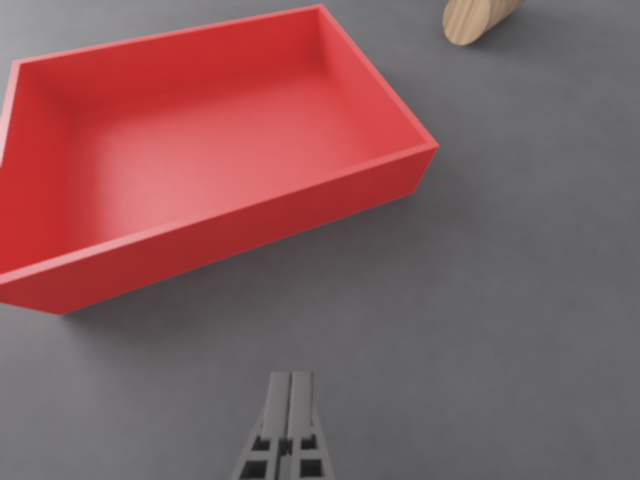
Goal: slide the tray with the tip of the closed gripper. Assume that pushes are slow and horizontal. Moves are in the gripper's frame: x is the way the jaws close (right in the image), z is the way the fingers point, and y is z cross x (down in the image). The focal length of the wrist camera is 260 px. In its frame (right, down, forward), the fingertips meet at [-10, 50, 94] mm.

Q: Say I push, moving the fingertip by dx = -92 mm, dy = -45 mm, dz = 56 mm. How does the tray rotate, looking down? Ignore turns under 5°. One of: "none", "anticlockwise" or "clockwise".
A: clockwise

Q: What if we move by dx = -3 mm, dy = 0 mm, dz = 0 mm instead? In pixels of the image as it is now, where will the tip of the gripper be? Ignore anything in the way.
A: [283, 379]

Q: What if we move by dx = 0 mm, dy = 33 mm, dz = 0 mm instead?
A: [296, 433]
